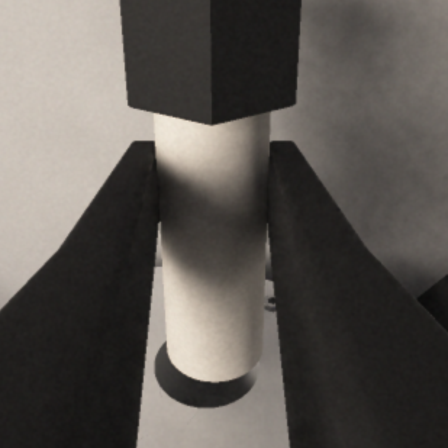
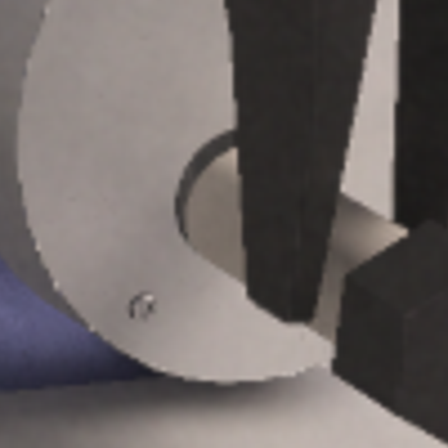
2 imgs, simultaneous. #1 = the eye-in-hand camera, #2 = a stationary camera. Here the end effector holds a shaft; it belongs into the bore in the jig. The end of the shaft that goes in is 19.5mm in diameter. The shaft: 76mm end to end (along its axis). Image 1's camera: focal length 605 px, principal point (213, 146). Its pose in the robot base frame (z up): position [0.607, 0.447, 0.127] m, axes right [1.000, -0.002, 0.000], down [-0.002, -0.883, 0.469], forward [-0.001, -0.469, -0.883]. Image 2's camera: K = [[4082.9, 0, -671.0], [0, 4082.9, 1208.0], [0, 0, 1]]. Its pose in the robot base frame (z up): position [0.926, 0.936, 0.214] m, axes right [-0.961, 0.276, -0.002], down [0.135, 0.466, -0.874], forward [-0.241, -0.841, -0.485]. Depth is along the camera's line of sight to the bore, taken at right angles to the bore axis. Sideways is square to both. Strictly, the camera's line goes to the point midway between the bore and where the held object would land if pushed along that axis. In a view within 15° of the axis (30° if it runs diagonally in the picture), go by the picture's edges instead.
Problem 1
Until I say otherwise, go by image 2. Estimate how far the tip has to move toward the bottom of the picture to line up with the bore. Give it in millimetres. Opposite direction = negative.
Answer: -1.3

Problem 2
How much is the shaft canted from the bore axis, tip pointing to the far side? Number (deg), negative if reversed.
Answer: -1

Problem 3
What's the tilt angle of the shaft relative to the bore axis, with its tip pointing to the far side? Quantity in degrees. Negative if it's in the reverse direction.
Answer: -1

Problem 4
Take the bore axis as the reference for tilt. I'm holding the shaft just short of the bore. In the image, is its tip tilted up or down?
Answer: Up

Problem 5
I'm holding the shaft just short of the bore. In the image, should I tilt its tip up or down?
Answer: Down

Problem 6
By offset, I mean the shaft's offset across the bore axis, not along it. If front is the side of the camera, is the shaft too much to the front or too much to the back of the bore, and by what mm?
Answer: Too much to the front, 1.3 mm.

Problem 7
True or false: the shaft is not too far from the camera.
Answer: True

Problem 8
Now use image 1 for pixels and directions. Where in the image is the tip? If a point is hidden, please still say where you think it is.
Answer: (215, 351)

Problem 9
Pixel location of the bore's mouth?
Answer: (206, 363)

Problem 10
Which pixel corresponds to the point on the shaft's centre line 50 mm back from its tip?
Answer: (212, 128)

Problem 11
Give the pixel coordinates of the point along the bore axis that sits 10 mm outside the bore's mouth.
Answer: (206, 327)

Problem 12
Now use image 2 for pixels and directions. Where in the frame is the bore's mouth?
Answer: (236, 194)

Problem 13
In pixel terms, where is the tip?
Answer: (235, 202)

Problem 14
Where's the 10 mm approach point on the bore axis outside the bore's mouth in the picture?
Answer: (266, 210)

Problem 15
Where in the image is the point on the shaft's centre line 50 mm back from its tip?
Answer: (390, 301)

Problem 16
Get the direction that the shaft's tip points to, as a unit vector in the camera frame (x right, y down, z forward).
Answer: [-0.28, -0.50, 0.82]

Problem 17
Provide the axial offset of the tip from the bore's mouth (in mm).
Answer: 2.9 mm

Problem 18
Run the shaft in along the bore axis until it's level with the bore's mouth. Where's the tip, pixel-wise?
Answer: (226, 198)

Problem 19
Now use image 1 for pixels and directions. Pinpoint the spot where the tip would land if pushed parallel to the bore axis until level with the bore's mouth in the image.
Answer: (215, 361)
